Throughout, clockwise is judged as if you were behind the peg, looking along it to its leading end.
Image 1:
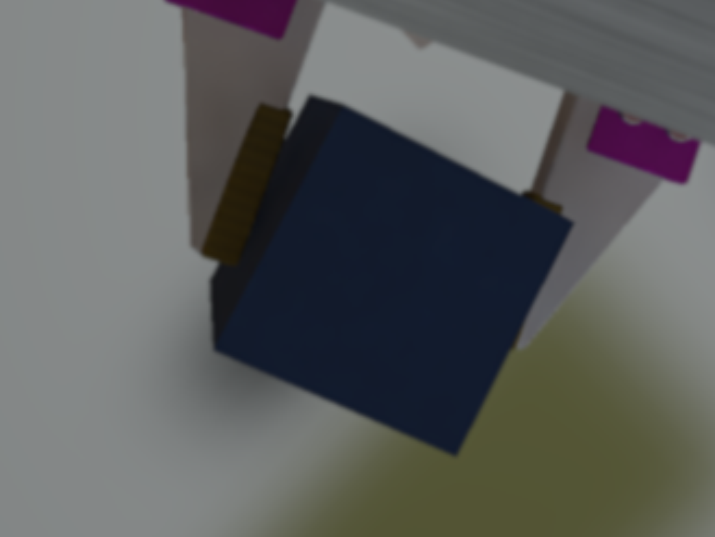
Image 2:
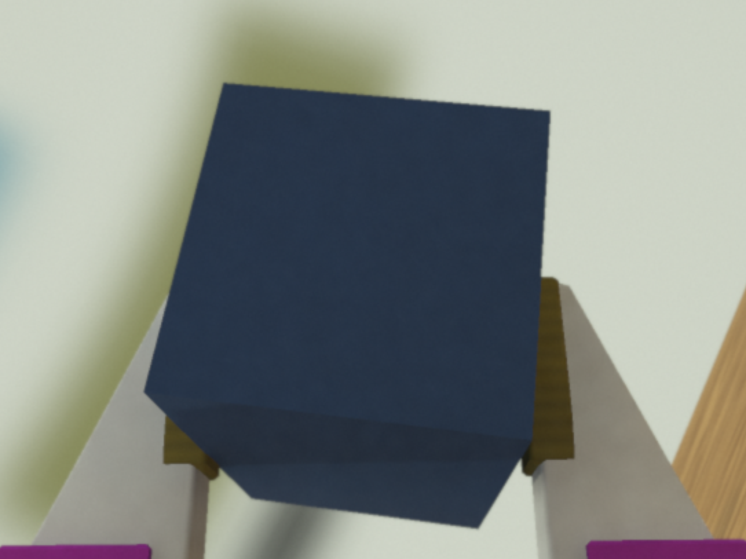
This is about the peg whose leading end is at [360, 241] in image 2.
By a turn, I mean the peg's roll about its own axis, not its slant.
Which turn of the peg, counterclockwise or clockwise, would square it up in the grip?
Clockwise
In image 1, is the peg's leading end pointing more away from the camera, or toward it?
Toward
